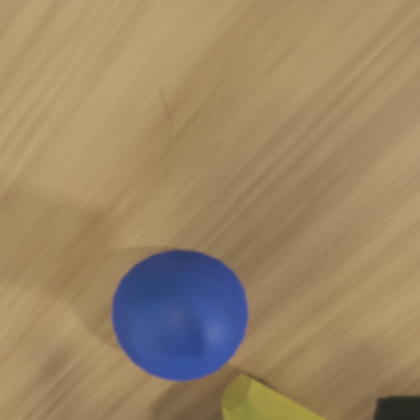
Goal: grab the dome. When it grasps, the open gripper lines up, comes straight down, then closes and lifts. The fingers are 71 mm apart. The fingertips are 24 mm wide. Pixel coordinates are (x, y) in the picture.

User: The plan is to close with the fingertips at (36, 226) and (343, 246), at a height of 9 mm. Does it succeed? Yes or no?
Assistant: No
